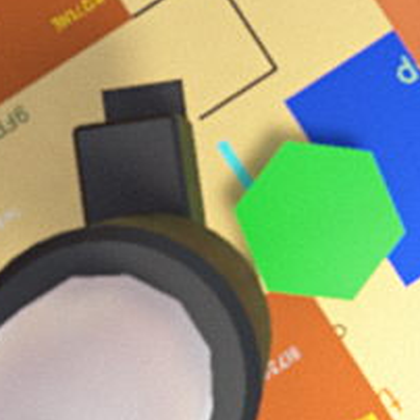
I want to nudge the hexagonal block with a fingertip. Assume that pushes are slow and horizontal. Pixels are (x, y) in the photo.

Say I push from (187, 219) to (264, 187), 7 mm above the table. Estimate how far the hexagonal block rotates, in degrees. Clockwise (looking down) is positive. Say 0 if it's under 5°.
18

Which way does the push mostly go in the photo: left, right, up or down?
right
